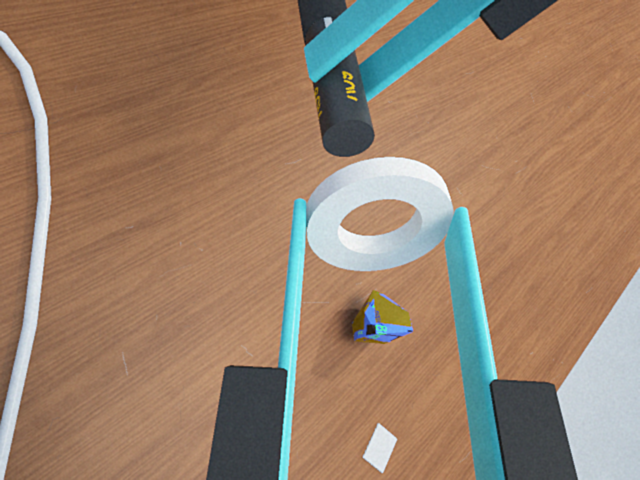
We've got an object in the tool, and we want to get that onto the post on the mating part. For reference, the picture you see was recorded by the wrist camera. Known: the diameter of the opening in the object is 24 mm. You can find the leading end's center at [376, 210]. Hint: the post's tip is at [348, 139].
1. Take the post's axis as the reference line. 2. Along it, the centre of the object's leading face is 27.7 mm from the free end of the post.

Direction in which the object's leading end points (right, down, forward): [-0.10, -0.78, 0.62]
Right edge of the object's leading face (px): [447, 194]
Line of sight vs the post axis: 47.6 deg
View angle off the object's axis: 49.5 deg

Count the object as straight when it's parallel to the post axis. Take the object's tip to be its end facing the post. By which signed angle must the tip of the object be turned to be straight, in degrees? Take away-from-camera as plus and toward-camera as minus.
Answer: -5.9°

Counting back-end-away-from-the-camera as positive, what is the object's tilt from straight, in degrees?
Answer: -5.9 degrees

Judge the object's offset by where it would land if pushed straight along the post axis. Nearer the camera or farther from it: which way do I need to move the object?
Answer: Nearer the camera.

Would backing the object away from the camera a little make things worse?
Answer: Yes
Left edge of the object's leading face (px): [307, 224]
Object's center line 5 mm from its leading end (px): [379, 223]
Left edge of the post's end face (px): [322, 145]
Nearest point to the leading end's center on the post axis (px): [362, 209]
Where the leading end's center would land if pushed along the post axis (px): [361, 139]
